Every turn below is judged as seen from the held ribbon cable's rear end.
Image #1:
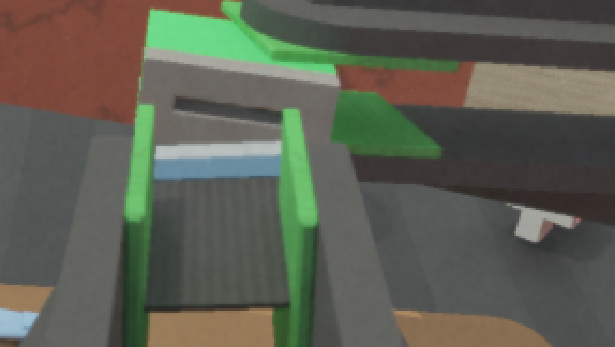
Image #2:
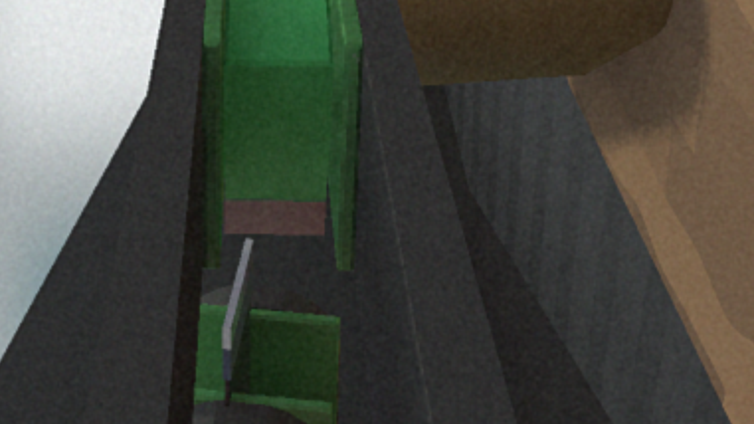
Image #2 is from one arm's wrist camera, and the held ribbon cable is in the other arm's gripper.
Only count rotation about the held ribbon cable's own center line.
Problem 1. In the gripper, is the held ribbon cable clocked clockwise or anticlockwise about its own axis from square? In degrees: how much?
4° anticlockwise
